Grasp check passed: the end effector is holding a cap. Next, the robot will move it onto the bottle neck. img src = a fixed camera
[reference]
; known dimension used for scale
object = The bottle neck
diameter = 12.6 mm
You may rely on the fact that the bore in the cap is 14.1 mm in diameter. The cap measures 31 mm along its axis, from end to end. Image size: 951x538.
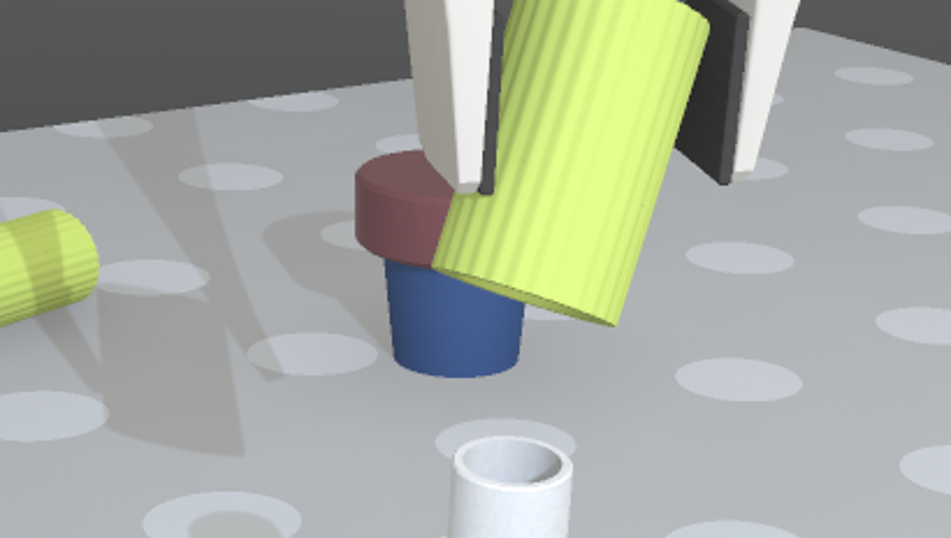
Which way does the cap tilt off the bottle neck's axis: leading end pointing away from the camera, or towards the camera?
Towards

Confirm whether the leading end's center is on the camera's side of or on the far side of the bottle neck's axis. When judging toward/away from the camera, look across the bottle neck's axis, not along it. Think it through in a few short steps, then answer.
Leading end at (524, 297), bottle neck at (512, 461)
Gap along the axis ≈ 19.0 mm
Pushed straight on, it lands at (512, 468)
Its miss has a component of 7.2 px towards the camera
Scale that way ≈ 4.29 px/mm
Offset = 7.2 / 4.29 = 1.7 mm
Answer: Camera's side

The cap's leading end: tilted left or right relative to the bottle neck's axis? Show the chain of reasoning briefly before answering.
Leading end at (524, 297)
20 mm back along its center line: (584, 104)
If it were straight, that would be at (538, 101)
The difference has a component of 47.6 px right
At about 10.38 px/mm, that's 47.6 / 10.38 = 4.6 mm
Its back end leans asin(4.6 / 20) = 13° that way, so its leading end points left
Answer: Left
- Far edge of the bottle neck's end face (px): (514, 435)
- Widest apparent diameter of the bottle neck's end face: 121 px
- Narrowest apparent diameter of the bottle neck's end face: 53 px
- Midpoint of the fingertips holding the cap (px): (586, 170)
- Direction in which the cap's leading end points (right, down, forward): [-0.30, 0.95, 0.01]
